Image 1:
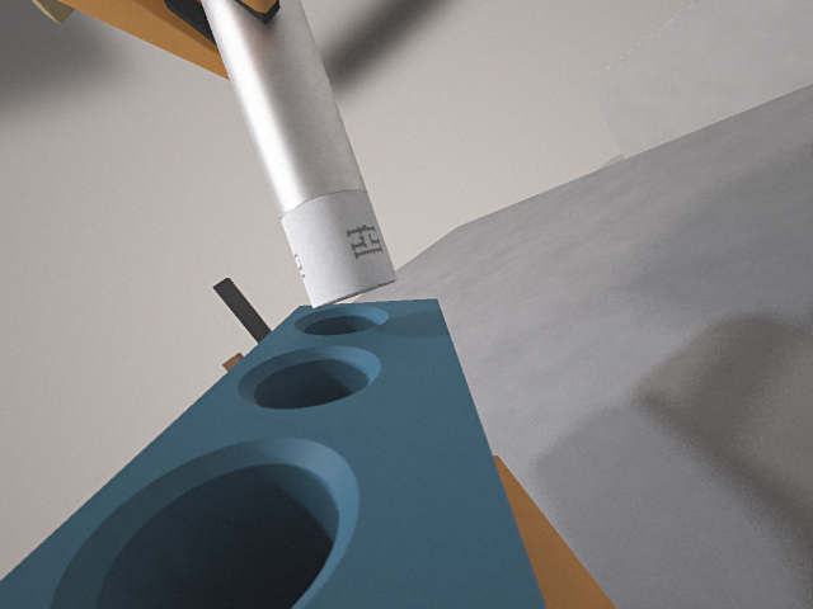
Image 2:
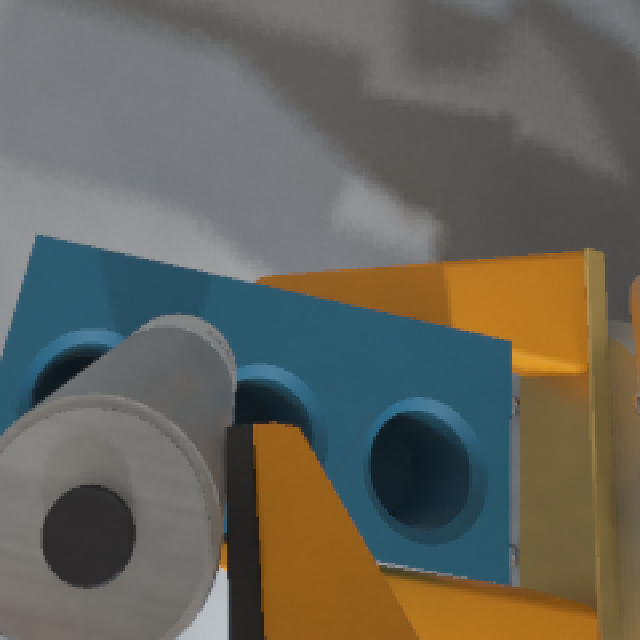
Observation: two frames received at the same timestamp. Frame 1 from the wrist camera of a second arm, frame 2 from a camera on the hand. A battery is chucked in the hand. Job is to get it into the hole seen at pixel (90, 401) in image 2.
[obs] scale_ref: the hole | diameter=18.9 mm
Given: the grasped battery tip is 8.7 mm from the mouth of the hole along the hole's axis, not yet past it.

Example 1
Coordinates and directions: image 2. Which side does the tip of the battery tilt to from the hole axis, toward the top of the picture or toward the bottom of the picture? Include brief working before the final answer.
Tip at [177, 373]
50 mm back along its center line: [125, 468]
If it were straight, that would be at [261, 329]
The difference has a component of 138.3 px toward the bottom of the picture
At about 11.54 px/mm, that's 138.3 / 11.54 = 12.0 mm
Its rear end leans asin(12.0 / 50) = 14° that way, so its tip points toward the top of the picture
Final answer: up
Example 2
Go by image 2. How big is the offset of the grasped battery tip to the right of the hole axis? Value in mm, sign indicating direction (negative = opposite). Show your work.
Tip at [177, 373], hole at [90, 401]
Gap along the axis ≈ 8.7 mm
Pushed straight in, it lands at [169, 378]
Its miss has a component of 78.3 px to the right
Scale that way ≈ 6.11 px/mm
Offset = 78.3 / 6.11 = 12.8 mm
Final answer: 12.8
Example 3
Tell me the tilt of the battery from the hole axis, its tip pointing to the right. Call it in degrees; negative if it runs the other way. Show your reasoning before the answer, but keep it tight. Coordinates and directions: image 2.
Tip at [177, 373]
50 mm back along its center line: [125, 468]
If it were straight, that would be at [261, 329]
The difference has a component of 128.6 px to the left
At about 10.71 px/mm, that's 128.6 / 10.71 = 12.0 mm
Its rear end leans asin(12.0 / 50) = 14° that way, so its tip points to the right
Final answer: 14
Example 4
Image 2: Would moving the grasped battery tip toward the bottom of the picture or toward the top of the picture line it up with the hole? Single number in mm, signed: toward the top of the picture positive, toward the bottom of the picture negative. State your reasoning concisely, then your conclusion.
Tip at [177, 373], hole at [90, 401]
Gap along the axis ≈ 8.7 mm
Pushed straight in, it lands at [169, 378]
Its miss has a component of 24.2 px toward the top of the picture
Scale that way ≈ 6.46 px/mm
Offset = 24.2 / 6.46 = 3.7 mm
Final answer: -3.7
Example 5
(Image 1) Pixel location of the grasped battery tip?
[356, 295]
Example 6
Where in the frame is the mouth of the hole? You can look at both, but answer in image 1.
[342, 319]
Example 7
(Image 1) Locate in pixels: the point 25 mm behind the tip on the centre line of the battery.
[315, 179]
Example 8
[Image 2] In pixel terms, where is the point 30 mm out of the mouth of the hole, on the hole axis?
[102, 389]
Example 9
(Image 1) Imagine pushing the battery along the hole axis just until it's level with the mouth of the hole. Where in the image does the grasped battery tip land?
[360, 334]
